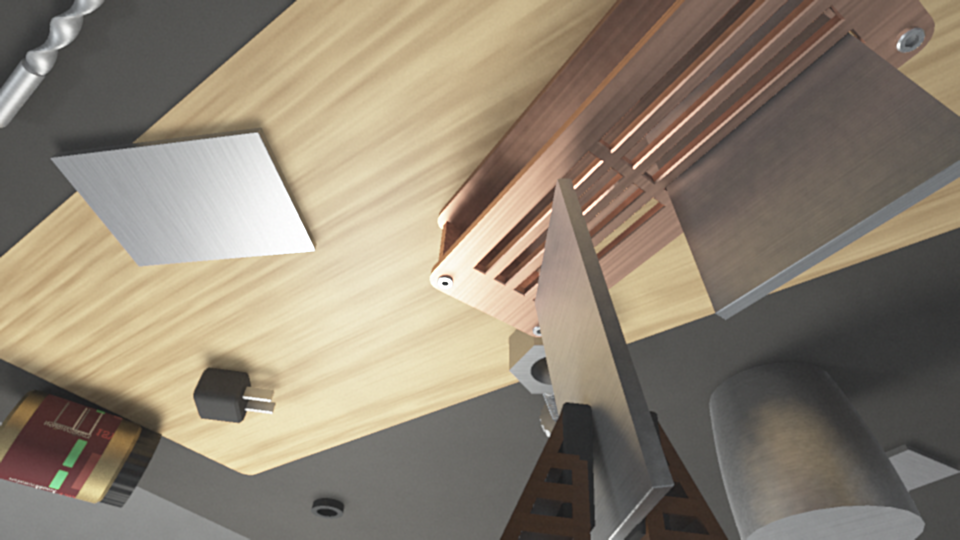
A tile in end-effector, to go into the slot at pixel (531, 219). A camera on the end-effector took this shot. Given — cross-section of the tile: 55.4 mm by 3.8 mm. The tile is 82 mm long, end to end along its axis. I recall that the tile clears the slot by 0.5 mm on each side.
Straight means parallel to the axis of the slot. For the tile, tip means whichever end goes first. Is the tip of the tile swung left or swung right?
It's swung left.
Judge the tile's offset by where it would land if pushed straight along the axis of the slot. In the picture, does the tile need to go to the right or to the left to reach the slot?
It needs to go to the left.
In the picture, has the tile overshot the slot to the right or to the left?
It has overshot to the right.
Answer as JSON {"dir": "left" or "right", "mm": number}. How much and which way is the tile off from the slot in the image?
{"dir": "right", "mm": 5.0}
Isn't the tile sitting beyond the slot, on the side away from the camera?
Yes
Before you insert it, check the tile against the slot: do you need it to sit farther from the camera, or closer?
Closer
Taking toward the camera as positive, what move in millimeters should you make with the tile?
5.8 mm
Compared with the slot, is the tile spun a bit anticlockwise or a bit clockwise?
anticlockwise
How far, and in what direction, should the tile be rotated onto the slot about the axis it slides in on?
33.9 degrees clockwise
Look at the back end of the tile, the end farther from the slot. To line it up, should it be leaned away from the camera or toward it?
Toward it
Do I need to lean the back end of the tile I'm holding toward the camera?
Yes.
